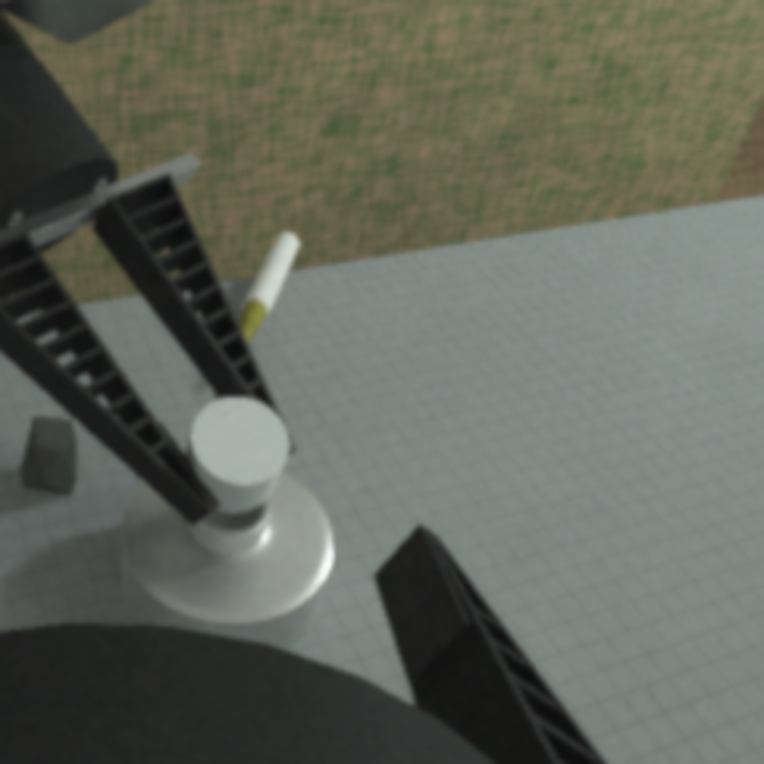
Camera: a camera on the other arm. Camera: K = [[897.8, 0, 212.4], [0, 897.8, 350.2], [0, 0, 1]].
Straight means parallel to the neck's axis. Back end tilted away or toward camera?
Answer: toward

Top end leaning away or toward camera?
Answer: toward

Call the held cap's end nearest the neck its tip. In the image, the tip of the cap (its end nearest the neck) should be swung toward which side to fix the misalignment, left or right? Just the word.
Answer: right

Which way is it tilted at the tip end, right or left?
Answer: left

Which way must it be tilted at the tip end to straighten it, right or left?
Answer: right
